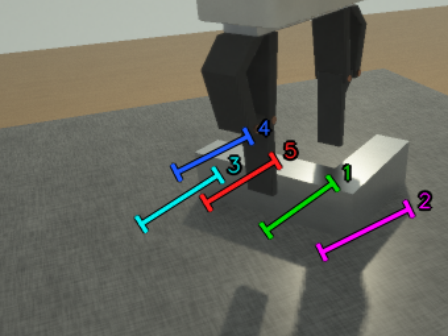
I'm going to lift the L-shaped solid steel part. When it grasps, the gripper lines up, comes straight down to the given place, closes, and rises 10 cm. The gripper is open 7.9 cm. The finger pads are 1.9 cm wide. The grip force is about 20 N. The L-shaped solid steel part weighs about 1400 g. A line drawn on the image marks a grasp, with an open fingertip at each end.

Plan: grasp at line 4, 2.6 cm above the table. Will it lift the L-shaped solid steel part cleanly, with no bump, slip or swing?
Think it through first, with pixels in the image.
Open fingertips: [176, 172] and [248, 136]
Way in: clear.
The fingers overlap it by 0.9 cm from their tips.
Width at the pads: 2.6 cm
Once gripped, the pads press on it head-on.
Weight: about 1400 g
Center of mass: [312, 182], 8.0 cm horizontally from the middle of where it's gripped
That's more twist than the pads can resist.
Answer: No.
